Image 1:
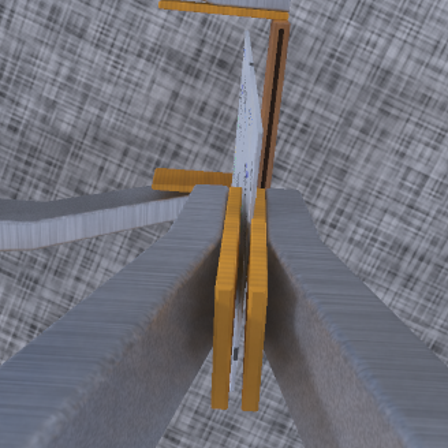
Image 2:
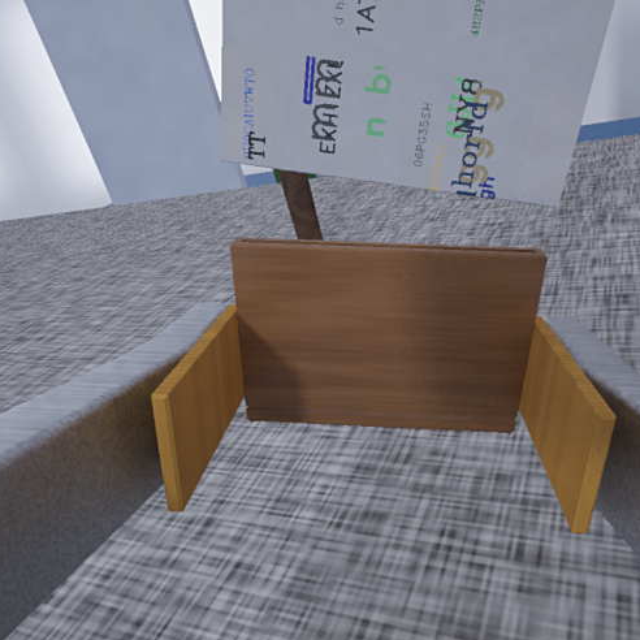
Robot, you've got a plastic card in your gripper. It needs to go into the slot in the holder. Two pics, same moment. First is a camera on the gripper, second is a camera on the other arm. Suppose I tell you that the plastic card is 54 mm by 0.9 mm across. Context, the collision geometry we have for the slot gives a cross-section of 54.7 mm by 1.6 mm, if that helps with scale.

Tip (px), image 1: (238,124)
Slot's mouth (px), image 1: (271,118)
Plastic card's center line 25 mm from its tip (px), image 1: (239,154)
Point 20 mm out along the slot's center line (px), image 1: (272,132)
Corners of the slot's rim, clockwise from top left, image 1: (278,31), (284,31), (264,196), (259,196)
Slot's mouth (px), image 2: (387,246)
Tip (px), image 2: (390,184)
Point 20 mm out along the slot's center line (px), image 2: (392,129)
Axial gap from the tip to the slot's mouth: 13.1 mm
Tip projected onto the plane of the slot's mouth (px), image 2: (386,263)
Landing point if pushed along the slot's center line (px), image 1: (239,115)
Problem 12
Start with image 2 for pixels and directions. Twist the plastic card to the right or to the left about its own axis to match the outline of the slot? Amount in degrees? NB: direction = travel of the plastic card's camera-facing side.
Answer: 0.4° left
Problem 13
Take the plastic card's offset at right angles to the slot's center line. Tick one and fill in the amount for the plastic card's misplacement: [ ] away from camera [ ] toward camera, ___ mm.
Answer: Toward camera, 10.1 mm
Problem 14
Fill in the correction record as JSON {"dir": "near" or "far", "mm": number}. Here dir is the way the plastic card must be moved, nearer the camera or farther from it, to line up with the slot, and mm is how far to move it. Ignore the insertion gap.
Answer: {"dir": "far", "mm": 10.1}
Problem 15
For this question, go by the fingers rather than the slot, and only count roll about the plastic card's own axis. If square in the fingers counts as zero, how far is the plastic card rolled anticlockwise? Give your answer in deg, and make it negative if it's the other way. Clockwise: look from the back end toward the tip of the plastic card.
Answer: -2.4
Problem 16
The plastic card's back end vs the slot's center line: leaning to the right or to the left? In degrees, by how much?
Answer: 5.8° right
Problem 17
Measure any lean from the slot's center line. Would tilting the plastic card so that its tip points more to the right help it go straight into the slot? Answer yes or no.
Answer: yes
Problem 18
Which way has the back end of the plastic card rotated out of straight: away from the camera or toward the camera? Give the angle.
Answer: Away from the camera, 3.0°
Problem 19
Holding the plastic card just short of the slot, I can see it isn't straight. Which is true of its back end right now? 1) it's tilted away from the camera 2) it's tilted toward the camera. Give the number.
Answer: 1
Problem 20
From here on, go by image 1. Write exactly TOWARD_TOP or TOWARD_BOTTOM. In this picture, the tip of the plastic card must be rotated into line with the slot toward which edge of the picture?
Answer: TOWARD_BOTTOM
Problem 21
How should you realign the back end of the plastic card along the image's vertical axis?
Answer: Tilt it up
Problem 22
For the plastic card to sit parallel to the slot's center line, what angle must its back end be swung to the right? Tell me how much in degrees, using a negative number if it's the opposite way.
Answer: -2.5
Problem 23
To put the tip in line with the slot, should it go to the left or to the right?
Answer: Right
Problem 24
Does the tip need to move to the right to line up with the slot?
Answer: Yes
